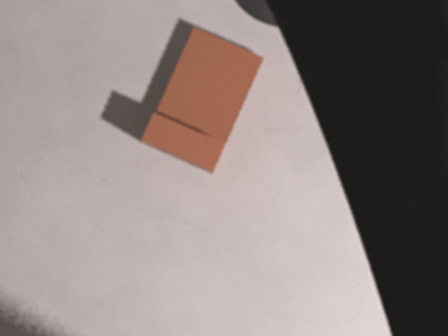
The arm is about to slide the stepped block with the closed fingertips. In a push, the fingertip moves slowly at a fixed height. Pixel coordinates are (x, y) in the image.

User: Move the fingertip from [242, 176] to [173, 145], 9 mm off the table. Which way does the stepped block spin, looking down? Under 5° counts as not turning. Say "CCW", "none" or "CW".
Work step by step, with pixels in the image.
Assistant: In the image, it goes mostly left.
The center of mass is at [198, 111].
The push's line passes below the center of mass.
Pushing left, below the center of mass, turns it clockwise.
Answer: CW
